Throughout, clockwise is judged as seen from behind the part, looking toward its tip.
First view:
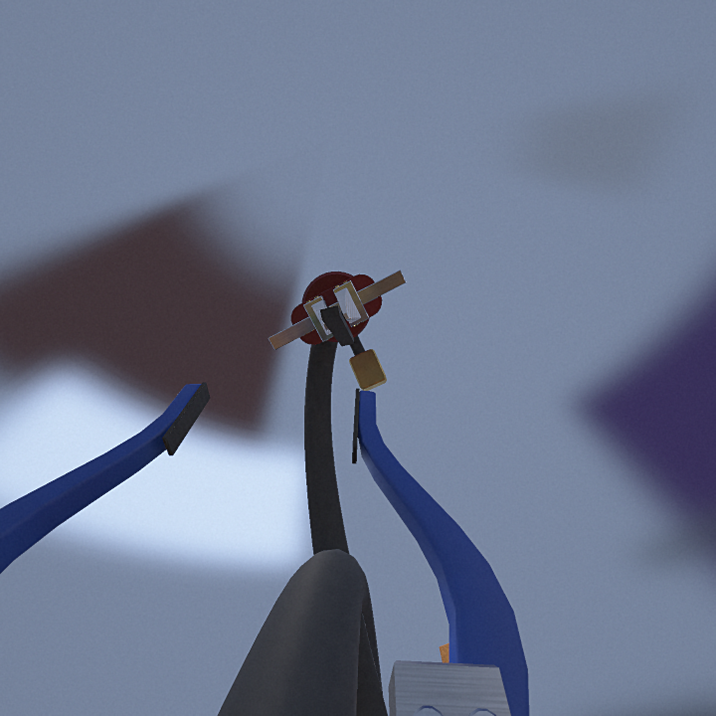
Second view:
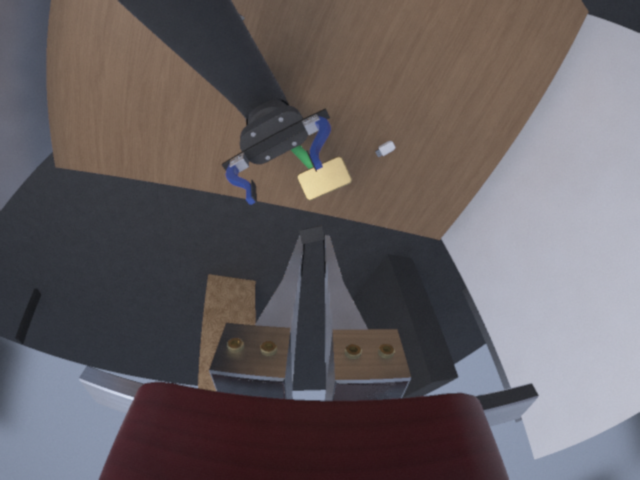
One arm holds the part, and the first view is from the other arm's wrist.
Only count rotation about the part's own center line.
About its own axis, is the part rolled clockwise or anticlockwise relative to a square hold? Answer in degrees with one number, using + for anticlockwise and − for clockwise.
14
